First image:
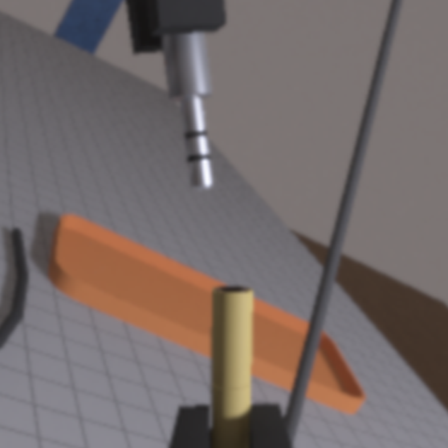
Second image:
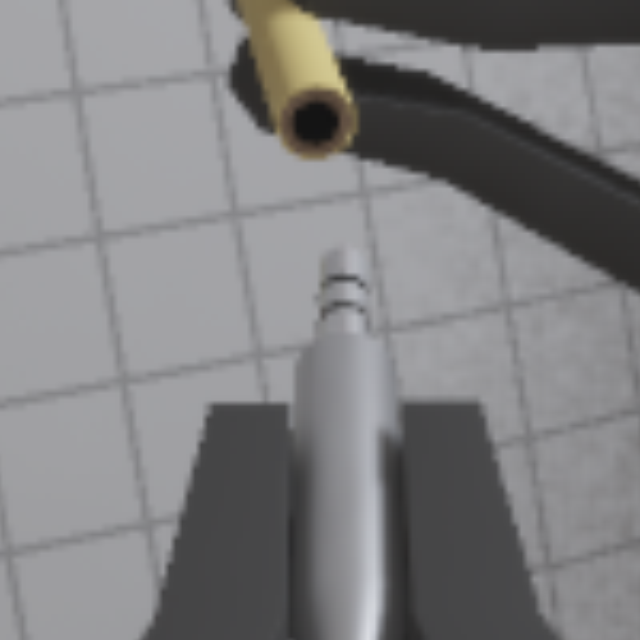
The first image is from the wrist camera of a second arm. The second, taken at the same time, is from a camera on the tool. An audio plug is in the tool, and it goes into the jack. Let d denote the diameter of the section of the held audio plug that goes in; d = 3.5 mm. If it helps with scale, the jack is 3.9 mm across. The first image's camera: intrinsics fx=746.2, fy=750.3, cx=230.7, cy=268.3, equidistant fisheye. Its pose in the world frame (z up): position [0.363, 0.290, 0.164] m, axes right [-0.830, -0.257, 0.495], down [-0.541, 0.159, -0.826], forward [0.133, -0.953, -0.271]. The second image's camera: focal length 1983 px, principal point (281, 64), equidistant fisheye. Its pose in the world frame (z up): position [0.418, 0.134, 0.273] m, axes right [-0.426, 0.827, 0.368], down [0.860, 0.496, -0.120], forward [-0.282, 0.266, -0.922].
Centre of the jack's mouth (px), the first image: (232, 289)
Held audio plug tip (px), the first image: (202, 189)
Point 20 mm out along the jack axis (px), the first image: (234, 159)
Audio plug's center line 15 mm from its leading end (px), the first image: (189, 91)
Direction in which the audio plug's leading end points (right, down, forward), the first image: [0.13, 0.99, 0.08]
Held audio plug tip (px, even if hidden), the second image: (343, 264)
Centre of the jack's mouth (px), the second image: (315, 122)
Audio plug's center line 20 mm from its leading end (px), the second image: (345, 426)
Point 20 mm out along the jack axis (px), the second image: (351, 224)
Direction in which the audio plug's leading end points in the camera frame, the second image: [0.02, -0.43, 0.90]
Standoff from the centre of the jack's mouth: 15.6 mm
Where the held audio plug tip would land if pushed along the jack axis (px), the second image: (316, 182)
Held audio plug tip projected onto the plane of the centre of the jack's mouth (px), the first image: (201, 291)

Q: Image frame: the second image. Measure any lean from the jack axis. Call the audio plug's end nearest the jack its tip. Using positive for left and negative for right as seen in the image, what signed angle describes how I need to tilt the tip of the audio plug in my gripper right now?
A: 8.8°

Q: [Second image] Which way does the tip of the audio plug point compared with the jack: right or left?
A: Right

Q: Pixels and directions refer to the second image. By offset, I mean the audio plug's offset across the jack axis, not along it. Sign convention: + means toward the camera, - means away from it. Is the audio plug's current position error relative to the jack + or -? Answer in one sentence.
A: The error is -.

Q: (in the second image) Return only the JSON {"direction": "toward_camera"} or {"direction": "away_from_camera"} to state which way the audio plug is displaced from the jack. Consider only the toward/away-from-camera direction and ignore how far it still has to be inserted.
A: {"direction": "away_from_camera"}

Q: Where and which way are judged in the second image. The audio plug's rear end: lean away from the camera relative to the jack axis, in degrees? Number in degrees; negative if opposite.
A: 3.9

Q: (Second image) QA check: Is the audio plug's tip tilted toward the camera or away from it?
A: The tip is tilted 3.9° toward the camera.
